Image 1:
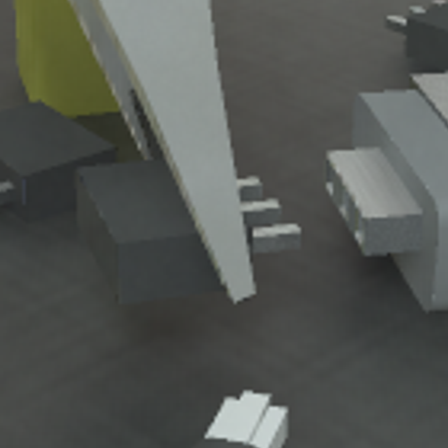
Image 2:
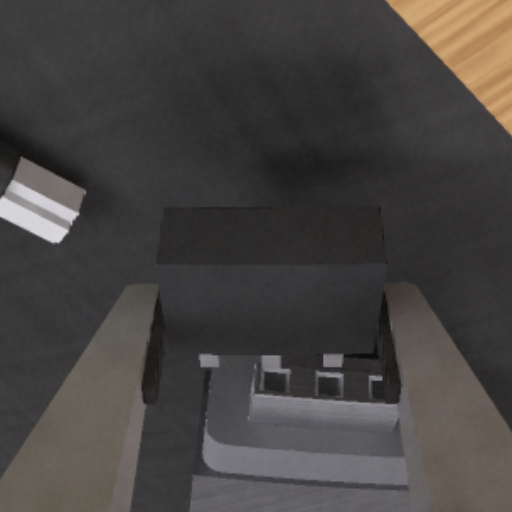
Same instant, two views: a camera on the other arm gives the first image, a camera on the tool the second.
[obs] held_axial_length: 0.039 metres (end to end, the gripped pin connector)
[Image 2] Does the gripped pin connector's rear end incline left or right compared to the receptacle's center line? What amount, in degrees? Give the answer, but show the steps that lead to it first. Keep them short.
Leading end at (271,360)
30 mm back along its center line: (271,267)
If it were straight, that would be at (290,265)
The difference has a component of 18.1 px left
At about 5.84 px/mm, that's 18.1 / 5.84 = 3.1 mm
Its rear end leans asin(3.1 / 30) = 6° that way, so its leading end points right
Answer: Left, 6°
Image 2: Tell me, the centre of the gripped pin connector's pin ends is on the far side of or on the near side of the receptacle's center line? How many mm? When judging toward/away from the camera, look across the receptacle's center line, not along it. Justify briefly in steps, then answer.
Image 2: leading end at (271,360), receptacle at (329,384)
Image 1: leading end at (277,211), receptacle at (343,201)
Let g be the gap along the axis, d the offset away from image 2's camera, and s the offset to the right in image 2
s ≈ -13.0 mm
In image 2 it looks 1.3 mm out along the axis: 0.55 g + 0.84 d + 0.05 s = 1.3
In image 1 it looks 13.7 mm out along the axis: 0.97 g + 0.16 d + 0.2 s = 13.7
Solving: g = 18.4 mm, d = -9.7 mm
Answer: Near side, 9.7 mm
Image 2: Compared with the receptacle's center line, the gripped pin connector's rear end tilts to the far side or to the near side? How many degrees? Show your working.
Leading end at (271,360)
30 mm back along its center line: (271,267)
If it were straight, that would be at (290,265)
The difference has a component of 6.5 px to the near side
At about 4.46 px/mm, that's 6.5 / 4.46 = 1.5 mm
Its rear end leans asin(1.5 / 30) = 3° that way, so its leading end points to the far side
Answer: Near side, 3°
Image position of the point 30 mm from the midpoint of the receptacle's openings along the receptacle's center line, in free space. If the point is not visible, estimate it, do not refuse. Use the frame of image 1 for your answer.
(210,213)
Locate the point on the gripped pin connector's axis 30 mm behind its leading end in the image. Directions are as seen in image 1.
(137,228)
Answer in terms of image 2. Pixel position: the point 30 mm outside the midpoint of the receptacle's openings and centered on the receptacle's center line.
(354,304)
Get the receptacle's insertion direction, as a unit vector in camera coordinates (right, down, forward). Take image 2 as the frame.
[-0.09, 0.80, 0.60]
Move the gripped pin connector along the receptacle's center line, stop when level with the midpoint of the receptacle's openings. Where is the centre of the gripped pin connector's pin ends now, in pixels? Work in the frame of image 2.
(261,406)
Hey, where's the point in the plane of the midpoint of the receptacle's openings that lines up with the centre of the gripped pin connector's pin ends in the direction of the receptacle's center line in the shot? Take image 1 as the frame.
(363,203)
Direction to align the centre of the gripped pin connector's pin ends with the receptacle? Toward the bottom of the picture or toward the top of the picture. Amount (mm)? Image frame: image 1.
Up, 0.7 mm
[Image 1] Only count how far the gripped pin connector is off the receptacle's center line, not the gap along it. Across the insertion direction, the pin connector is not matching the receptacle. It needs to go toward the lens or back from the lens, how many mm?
Back from the lens, 16.3 mm.
